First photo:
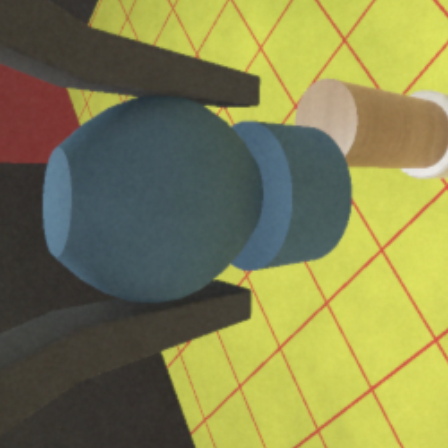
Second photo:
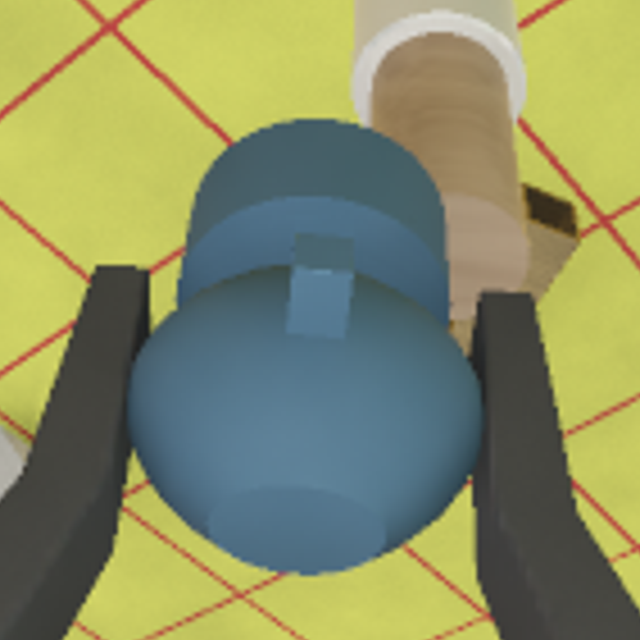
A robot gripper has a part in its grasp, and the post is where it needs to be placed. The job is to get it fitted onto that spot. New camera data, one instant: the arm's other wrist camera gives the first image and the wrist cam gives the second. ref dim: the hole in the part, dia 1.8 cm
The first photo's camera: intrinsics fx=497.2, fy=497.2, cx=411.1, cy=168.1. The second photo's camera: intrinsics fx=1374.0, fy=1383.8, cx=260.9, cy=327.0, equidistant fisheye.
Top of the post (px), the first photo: (324, 122)
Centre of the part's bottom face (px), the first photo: (305, 193)
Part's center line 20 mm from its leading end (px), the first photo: (213, 196)
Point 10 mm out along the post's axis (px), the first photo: (284, 117)
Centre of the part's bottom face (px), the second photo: (318, 226)
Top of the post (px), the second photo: (448, 260)
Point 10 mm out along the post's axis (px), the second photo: (451, 321)
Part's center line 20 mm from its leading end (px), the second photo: (309, 350)
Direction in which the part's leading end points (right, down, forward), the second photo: [0.07, -0.64, 0.77]
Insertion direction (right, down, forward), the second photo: [0.07, -0.67, 0.74]
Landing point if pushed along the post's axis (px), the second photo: (318, 222)
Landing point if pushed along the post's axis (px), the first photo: (308, 193)
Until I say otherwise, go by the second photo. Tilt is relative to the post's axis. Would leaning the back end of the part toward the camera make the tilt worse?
Yes
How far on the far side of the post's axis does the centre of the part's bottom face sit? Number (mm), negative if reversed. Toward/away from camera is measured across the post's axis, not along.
-4.9
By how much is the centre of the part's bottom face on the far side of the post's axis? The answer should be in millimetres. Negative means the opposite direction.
-4.9
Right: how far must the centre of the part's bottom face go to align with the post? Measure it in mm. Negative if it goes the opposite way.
14.0
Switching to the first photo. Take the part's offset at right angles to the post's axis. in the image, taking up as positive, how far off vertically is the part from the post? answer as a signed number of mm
-14.3 mm
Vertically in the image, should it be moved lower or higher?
Higher
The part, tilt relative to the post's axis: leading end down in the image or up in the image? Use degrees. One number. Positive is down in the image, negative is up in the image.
0
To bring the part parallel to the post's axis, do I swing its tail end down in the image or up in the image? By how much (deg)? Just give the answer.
0 degrees
